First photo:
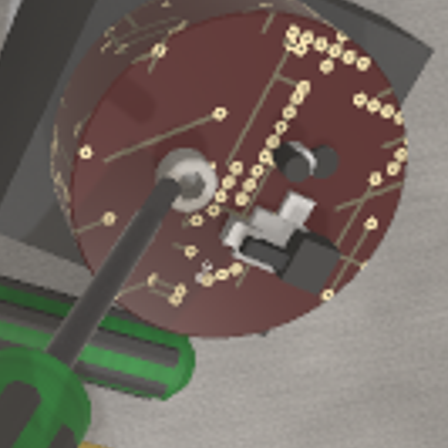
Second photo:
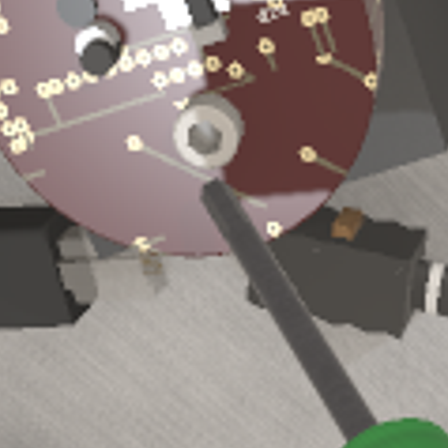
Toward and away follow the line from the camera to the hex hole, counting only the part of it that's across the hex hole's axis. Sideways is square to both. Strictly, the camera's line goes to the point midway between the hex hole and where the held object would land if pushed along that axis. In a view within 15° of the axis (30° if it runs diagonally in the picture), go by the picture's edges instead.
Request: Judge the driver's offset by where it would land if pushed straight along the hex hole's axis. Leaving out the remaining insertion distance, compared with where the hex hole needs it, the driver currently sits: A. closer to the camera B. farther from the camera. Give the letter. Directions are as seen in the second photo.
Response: B
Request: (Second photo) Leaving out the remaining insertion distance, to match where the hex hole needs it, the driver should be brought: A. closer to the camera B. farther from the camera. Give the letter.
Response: A
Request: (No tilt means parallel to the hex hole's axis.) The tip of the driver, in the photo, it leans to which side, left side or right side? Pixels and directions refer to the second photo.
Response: left
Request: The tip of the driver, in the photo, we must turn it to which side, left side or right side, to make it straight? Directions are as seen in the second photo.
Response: right
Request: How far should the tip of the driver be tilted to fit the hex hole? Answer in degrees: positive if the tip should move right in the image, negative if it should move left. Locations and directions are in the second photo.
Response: +29°
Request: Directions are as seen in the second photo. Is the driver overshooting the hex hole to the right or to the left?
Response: right
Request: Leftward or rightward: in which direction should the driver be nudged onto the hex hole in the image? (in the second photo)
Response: Leftward
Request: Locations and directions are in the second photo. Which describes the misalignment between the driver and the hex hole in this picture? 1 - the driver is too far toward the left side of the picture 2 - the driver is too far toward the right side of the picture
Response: 2
